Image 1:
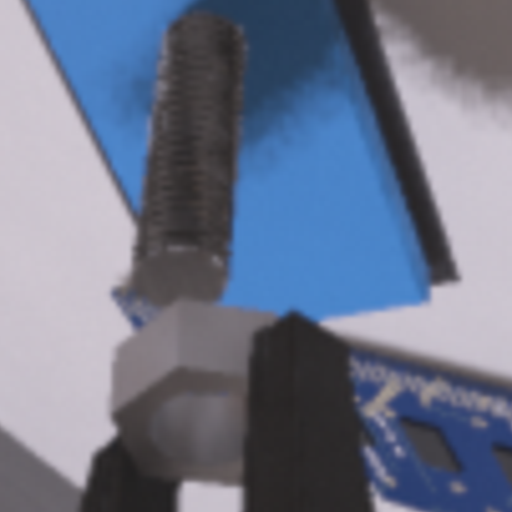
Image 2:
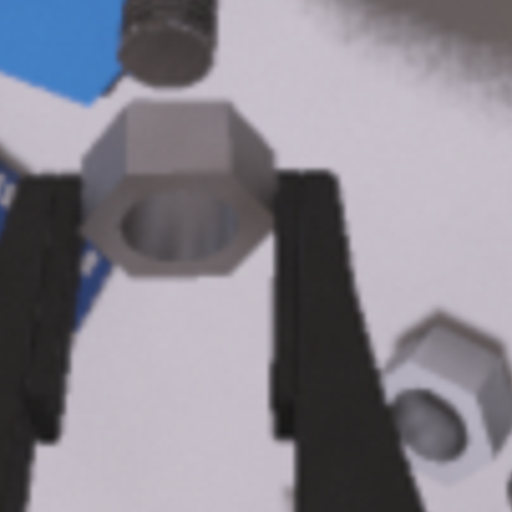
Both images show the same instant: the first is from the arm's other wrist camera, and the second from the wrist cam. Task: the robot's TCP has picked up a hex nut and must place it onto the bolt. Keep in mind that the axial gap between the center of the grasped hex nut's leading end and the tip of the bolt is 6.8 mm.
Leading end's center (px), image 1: [210, 358]
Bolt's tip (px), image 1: [179, 282]
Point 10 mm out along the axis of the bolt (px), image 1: [168, 384]
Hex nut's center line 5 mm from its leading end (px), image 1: [209, 409]
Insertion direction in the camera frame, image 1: [0.00, -0.66, 0.75]
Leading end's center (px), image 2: [179, 152]
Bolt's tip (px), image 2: [166, 59]
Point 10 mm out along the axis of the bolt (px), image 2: [156, 164]
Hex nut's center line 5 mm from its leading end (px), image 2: [179, 206]
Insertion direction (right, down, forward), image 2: [0.00, -0.66, 0.75]
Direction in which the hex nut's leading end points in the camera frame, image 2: [-0.07, -0.67, 0.74]
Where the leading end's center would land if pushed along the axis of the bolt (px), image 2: [184, 82]
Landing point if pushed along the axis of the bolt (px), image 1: [216, 290]
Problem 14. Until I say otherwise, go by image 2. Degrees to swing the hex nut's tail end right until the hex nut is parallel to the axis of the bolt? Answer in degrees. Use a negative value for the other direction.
-4
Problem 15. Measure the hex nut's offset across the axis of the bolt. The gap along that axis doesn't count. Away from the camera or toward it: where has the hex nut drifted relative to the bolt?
Away from it
